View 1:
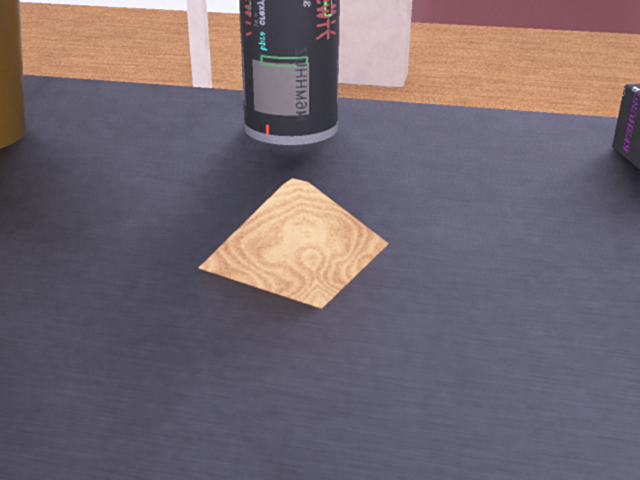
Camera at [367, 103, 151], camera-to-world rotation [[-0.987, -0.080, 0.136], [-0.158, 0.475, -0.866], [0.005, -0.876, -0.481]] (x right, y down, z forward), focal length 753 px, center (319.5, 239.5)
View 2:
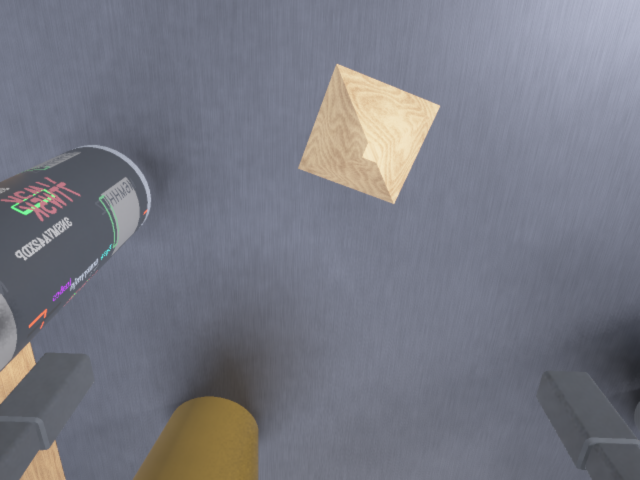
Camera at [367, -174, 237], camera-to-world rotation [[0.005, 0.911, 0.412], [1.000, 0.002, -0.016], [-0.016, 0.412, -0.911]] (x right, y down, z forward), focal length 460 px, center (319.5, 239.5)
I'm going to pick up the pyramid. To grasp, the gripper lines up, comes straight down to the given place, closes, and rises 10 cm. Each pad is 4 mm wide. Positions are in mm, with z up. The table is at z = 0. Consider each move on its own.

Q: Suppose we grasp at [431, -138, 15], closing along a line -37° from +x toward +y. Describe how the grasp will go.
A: It slips out as the fingers close.

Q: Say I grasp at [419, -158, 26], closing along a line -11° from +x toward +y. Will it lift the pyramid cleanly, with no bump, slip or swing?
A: No.
